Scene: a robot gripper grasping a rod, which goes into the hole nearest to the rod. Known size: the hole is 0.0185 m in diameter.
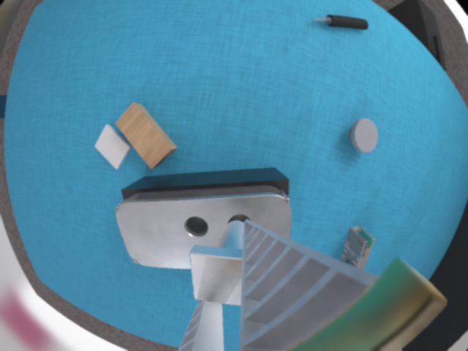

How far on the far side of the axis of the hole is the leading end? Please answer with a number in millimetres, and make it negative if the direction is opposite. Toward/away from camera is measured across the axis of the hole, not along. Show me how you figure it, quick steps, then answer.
Leading end at (237, 230), hole at (239, 225)
Gap along the axis ≈ 24.7 mm
Pushed straight in, it lands at (236, 213)
Its miss has a component of 11.9 px to the near side
Scale that way ≈ 1.12 px/mm
Offset = 11.9 / 1.12 = 10.6 mm
So: -10.6
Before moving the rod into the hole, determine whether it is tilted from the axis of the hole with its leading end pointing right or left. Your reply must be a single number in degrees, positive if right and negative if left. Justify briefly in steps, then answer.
Leading end at (237, 230)
50 mm back along its center line: (223, 279)
If it were straight, that would be at (239, 289)
The difference has a component of 15.0 px left
At about 2.45 px/mm, that's 15.0 / 2.45 = 6.1 mm
Its back end leans asin(6.1 / 50) = 7° that way, so its leading end points right
So: 7
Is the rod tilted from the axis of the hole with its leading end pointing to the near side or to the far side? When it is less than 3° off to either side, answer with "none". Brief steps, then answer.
If it were straight, the rod would be seen about 31° from end-on
It's seen about 25° from end-on
Its back end leans 31 - 25 = 6° to the near side, so its leading end points to the far side
So: Far side
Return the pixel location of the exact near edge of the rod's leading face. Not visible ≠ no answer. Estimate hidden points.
(236, 222)
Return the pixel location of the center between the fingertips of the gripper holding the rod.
(231, 248)
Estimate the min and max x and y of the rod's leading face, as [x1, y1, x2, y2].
[228, 222, 245, 237]
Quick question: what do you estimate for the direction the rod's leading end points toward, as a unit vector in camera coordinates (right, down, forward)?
[0.14, -0.16, 0.98]
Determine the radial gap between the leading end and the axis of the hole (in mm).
10.8 mm
